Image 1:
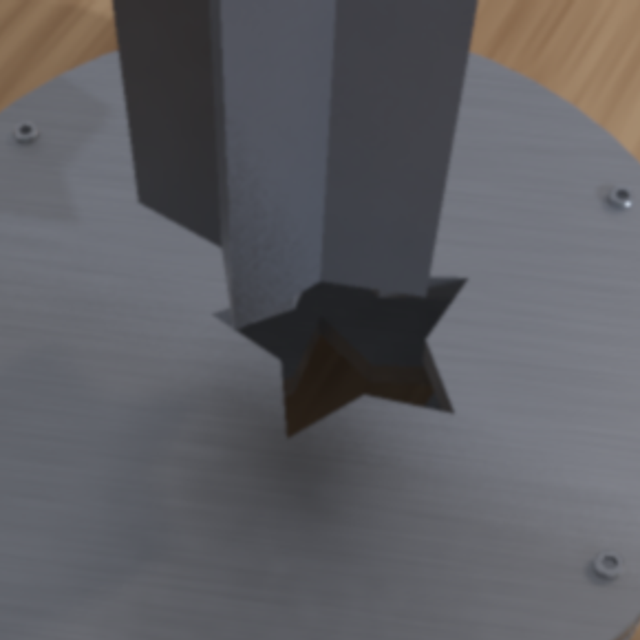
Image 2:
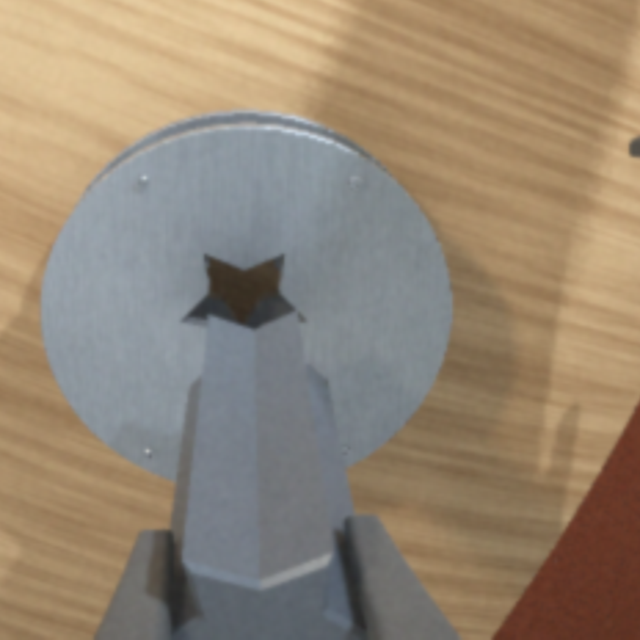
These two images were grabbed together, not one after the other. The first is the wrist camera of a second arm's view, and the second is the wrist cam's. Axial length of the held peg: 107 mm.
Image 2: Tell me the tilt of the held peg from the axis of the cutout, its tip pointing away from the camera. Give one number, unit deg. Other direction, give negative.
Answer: +1
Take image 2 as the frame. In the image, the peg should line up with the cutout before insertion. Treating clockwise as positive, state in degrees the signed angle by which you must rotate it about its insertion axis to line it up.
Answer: +4°
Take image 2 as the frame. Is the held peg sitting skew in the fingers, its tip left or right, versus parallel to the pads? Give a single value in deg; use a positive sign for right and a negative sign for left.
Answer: +2
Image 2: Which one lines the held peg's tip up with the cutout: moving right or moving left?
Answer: Left
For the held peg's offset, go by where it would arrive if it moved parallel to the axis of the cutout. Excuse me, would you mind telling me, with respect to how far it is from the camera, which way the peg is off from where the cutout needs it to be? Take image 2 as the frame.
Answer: Too far from the camera
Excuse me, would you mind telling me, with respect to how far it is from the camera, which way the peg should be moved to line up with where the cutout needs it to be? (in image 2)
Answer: Nearer the camera
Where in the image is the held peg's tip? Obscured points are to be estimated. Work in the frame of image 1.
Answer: (297, 220)
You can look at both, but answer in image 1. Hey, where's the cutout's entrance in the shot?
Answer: (349, 330)
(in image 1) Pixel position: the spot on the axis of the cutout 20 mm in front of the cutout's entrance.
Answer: (355, 243)
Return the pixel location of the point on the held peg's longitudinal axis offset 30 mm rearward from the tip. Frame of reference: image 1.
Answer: (303, 26)
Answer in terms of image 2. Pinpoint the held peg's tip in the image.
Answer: (256, 363)
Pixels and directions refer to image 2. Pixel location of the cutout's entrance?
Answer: (244, 303)
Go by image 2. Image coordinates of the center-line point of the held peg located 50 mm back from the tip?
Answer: (259, 458)
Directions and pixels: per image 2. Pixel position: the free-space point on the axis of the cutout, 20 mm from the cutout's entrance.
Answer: (246, 330)
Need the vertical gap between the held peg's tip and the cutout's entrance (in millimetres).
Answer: 27 mm
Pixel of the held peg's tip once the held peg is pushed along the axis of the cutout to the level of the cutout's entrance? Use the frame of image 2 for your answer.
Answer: (252, 325)
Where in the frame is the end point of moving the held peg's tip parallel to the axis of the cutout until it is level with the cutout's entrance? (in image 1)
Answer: (297, 339)
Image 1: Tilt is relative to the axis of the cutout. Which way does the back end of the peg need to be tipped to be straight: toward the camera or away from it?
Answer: The back end needs to be tipped toward the camera.
